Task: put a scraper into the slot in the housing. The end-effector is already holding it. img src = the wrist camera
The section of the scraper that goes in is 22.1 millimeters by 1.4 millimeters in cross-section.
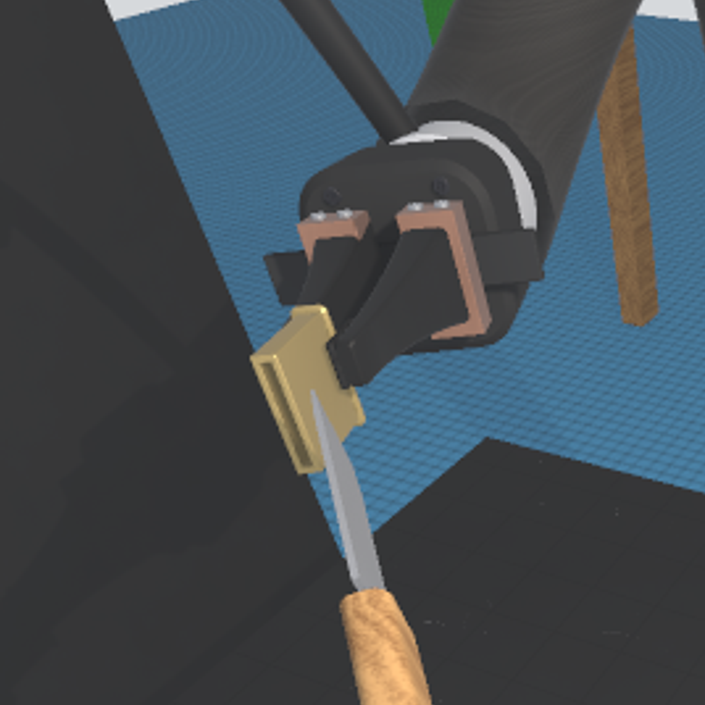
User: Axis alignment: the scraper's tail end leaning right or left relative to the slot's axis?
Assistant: Right
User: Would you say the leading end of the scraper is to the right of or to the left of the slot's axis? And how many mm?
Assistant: Right, 12 mm
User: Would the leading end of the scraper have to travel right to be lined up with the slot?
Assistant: No
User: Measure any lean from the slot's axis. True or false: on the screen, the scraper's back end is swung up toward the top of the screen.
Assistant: False
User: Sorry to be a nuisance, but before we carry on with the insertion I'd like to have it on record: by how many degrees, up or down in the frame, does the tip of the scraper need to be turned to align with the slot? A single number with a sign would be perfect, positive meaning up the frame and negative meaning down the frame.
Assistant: -20°
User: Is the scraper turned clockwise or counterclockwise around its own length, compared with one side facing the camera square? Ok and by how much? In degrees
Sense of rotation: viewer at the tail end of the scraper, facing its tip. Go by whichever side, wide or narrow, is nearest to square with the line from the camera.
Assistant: Counterclockwise, 11°
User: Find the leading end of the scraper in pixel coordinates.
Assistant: (332, 430)
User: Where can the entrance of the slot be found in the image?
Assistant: (287, 417)
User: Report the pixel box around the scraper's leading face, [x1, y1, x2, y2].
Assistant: [310, 389, 353, 468]
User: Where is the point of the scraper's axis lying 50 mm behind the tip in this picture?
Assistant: (373, 602)
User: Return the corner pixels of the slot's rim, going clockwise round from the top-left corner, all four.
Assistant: (259, 364), (270, 363), (312, 466), (302, 467)
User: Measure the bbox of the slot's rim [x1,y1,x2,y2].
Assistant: [259, 363, 312, 467]
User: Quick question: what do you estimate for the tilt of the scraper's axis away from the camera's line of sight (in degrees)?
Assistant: 39°
